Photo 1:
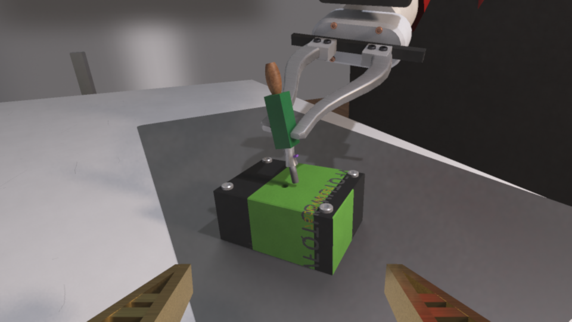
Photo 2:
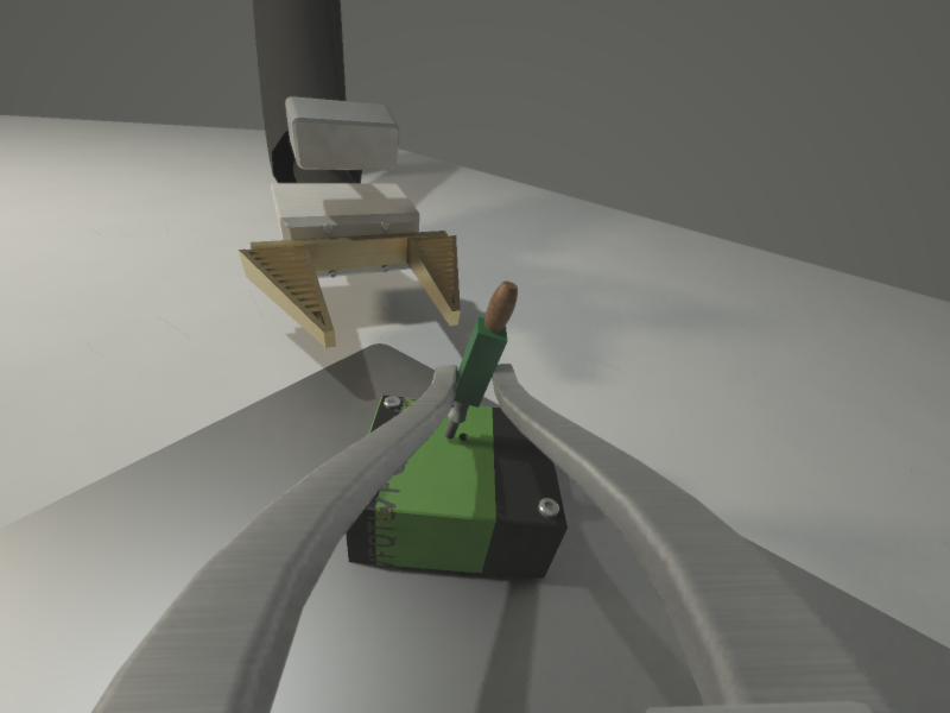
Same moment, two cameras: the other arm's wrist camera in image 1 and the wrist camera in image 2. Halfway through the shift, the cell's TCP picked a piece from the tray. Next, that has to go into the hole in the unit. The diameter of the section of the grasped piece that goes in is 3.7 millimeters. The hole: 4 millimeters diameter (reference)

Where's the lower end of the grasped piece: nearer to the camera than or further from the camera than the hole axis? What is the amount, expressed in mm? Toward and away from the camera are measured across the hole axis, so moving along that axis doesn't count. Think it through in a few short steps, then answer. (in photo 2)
Photo 2: leading end at [449, 435], hole at [464, 437]
Photo 1: leading end at [295, 182], hole at [284, 186]
Let g be the gap along the axis, d the offset away from photo 2's camera, and s the offset to the right in photo 2
s ≈ -5.5 mm
In photo 2 it looks -0.2 mm out along the axis: 0.7 g + 0.72 d + 0.02 s = -0.2
In photo 1 it looks 1.8 mm out along the axis: 0.89 g - 0.37 d + 0.24 s = 1.8
Solving: g = 2.5 mm, d = -2.5 mm
So: nearer, 2.5 mm
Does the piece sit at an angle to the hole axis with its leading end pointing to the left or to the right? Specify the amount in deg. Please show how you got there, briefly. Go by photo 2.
Leading end at [449, 435]
50 mm back along its center line: [495, 321]
If it were straight, that would be at [465, 314]
The difference has a component of 30.8 px to the right
At about 3.4 px/mm, that's 30.8 / 3.4 = 9.1 mm
Its upper end leans asin(9.1 / 50) = 10° that way, so its leading end points to the left
So: left, 10°
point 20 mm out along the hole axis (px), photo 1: [282, 151]
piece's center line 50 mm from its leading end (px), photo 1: [275, 88]
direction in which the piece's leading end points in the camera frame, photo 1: [0.20, 0.94, 0.28]
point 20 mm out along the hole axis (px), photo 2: [470, 396]
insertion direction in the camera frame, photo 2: [-0.13, 0.82, 0.55]
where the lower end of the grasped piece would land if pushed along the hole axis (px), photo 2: [448, 439]
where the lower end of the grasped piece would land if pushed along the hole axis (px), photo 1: [295, 186]
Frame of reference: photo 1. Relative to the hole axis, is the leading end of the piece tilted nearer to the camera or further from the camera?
nearer
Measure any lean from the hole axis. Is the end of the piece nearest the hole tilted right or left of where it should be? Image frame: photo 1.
right
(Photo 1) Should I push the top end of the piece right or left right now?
Right
